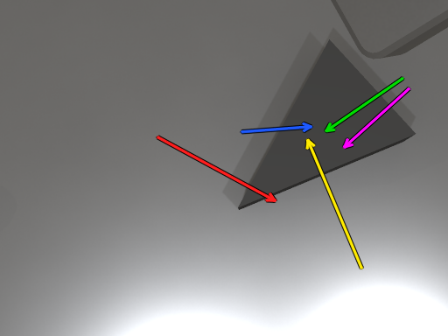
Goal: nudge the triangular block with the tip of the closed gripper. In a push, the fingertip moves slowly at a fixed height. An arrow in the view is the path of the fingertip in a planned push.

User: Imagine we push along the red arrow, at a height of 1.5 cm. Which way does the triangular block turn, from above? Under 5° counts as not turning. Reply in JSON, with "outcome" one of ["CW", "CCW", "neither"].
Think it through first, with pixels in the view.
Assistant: The push goes from (158, 137) to (274, 200).
In the view, it goes mostly right.
The center of mass is at (324, 131).
The push's line passes below the center of mass.
Pushing right, below the center of mass, turns it counterclockwise.
Answer: {"outcome": "CCW"}
